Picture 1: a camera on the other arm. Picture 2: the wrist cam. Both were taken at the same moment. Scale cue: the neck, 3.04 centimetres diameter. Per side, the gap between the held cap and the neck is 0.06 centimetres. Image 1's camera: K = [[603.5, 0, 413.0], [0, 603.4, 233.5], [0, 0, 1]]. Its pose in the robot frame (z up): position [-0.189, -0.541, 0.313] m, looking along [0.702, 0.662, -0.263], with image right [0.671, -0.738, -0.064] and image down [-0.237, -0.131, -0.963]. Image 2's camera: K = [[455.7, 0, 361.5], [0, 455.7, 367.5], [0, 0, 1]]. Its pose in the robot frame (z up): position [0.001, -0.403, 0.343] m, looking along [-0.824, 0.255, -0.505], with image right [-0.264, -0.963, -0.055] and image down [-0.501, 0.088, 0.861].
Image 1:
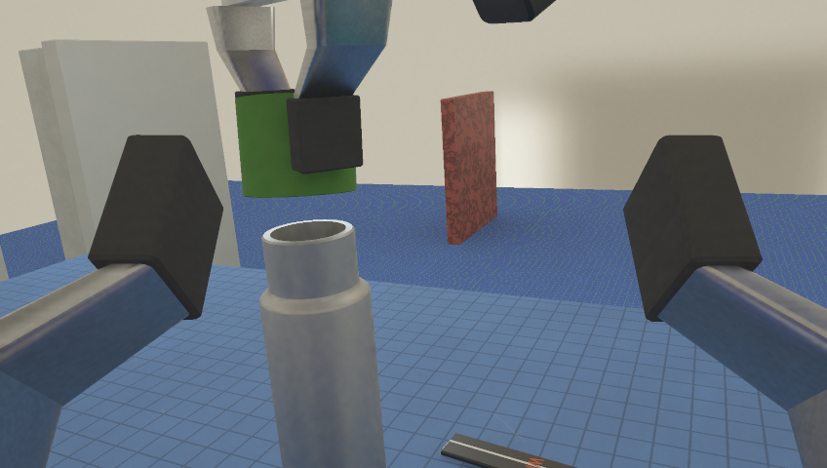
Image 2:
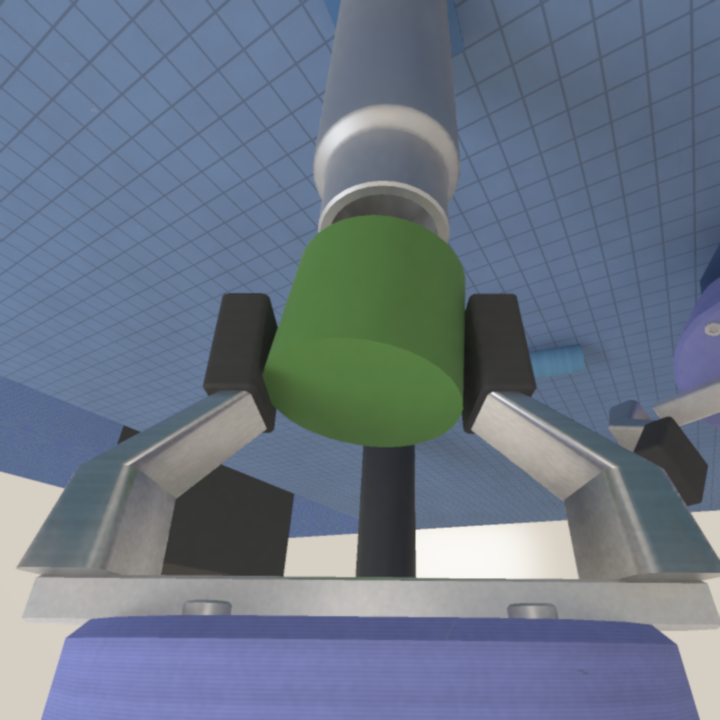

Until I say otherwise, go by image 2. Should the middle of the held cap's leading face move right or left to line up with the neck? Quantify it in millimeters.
0 mm

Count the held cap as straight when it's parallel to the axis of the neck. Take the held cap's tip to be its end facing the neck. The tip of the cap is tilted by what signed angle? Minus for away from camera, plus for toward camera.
-4.7°

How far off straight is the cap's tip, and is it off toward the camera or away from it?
4.7°, away from the camera
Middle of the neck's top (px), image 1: (308, 230)
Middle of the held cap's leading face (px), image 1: (301, 192)
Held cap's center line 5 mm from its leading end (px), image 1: (299, 177)
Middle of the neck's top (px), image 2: (383, 239)
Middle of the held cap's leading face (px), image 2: (380, 285)
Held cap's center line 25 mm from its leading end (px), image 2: (364, 379)
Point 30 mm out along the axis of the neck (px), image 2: (378, 347)
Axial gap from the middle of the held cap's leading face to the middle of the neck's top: 13 mm
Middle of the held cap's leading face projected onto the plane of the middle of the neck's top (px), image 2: (382, 242)
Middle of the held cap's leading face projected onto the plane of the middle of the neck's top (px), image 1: (305, 231)
